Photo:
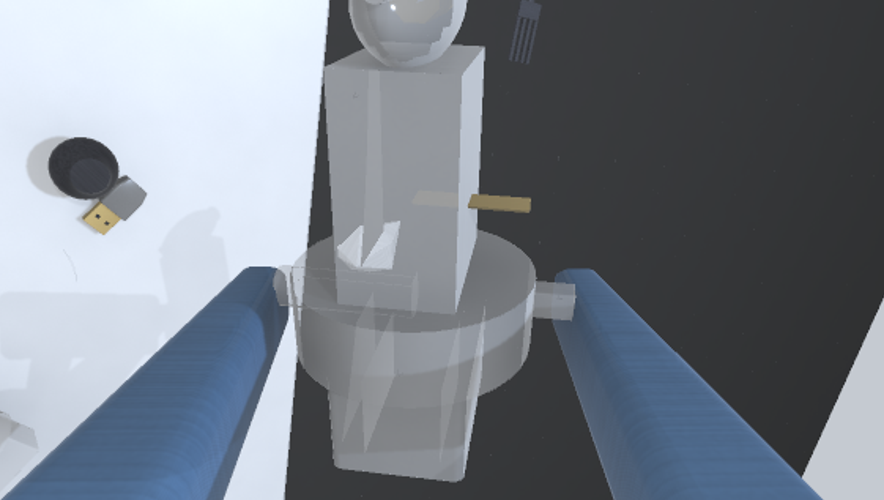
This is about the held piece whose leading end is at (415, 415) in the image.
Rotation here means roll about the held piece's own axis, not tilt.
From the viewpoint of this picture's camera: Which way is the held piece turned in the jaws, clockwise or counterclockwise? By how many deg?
Clockwise, 10°
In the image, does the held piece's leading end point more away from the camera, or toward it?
Away
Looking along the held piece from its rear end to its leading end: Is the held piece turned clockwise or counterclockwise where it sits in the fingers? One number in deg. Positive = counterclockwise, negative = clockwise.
-10
